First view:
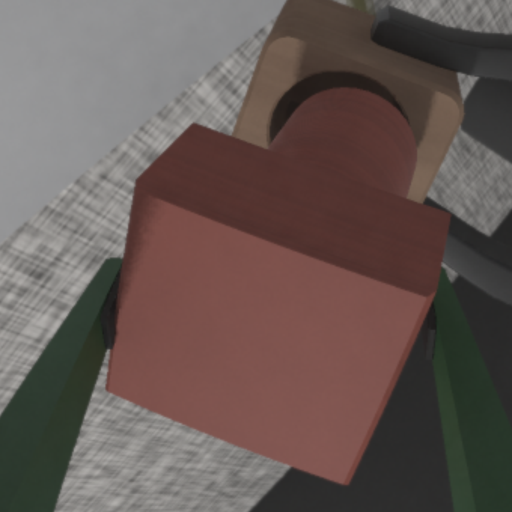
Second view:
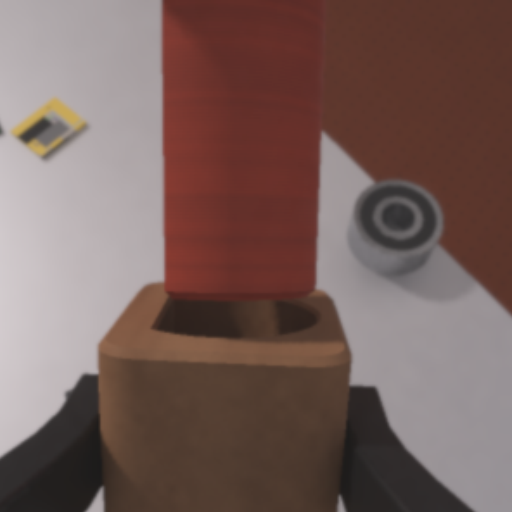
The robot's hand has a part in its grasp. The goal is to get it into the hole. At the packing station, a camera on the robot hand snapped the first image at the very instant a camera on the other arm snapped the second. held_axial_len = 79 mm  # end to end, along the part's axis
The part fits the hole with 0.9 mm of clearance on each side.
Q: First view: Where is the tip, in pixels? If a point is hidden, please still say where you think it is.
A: (350,149)
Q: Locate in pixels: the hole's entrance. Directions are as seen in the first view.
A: (338,137)
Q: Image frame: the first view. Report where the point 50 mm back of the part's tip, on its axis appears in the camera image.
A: (295,259)
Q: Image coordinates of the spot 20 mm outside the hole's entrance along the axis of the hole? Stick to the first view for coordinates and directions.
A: (331,176)
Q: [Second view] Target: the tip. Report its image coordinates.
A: (221,293)
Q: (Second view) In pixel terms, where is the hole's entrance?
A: (221,311)
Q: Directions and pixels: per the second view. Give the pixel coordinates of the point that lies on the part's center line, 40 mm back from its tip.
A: (223,42)
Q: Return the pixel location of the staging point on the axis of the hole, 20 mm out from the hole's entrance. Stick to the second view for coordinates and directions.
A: (224,195)
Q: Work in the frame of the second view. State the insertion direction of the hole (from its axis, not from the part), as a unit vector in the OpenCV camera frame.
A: [-0.04, 0.93, 0.37]
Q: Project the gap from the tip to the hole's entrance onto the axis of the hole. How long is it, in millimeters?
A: 3.9 mm
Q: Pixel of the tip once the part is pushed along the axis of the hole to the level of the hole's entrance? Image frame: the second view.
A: (221,315)
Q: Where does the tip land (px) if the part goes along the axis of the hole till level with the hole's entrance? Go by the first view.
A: (351,142)
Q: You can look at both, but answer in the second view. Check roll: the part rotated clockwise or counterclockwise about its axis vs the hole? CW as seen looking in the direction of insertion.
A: counterclockwise
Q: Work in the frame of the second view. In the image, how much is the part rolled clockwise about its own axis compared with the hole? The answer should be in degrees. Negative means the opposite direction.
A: -5
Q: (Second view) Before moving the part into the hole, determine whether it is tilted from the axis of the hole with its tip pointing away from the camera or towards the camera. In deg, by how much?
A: towards, 9°
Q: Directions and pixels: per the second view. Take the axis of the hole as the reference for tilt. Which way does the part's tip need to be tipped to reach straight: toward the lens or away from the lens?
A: Away from the lens, by 9°.
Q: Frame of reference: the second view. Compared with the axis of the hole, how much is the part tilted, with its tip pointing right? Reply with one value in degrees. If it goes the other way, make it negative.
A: +1
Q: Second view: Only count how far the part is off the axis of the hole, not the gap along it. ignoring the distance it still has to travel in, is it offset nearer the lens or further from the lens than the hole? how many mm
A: nearer the lens, 3.4 mm
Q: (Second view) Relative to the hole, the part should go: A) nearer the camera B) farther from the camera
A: B
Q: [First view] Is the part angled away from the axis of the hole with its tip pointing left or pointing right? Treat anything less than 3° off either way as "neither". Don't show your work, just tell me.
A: right
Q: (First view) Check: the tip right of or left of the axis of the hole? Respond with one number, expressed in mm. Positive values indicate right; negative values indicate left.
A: +3.4
